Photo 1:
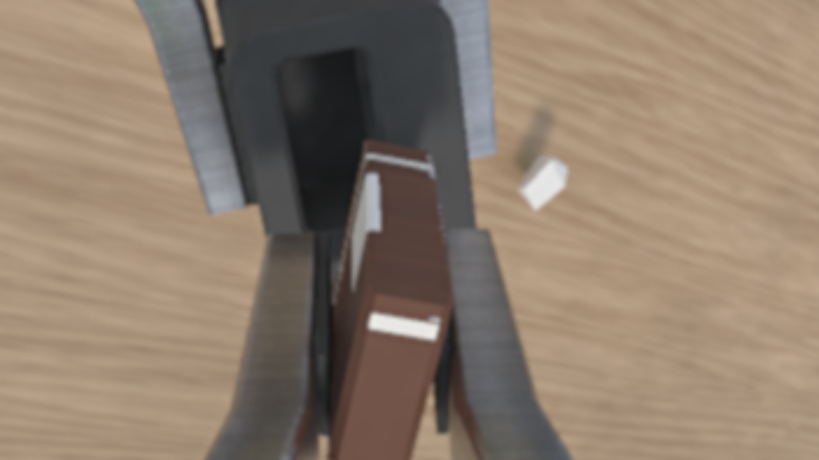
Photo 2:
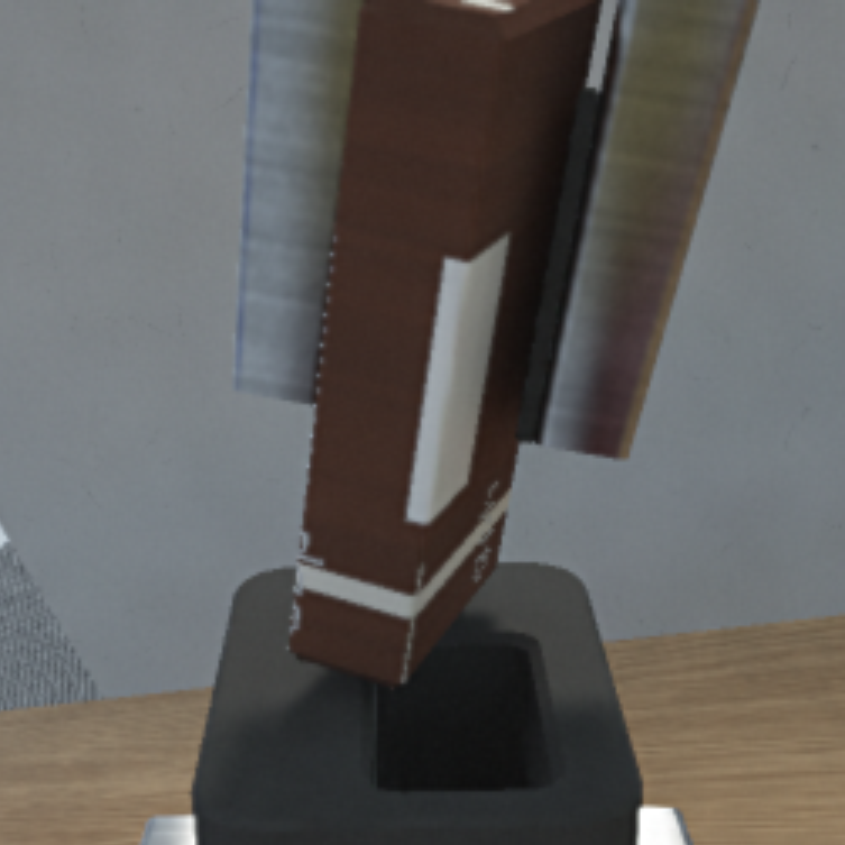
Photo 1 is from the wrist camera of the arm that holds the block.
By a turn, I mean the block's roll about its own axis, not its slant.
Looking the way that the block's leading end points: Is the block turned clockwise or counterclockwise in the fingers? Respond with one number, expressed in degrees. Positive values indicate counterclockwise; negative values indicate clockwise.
-13
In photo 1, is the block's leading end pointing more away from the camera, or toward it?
Away
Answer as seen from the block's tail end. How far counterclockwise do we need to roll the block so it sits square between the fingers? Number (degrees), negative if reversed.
+13
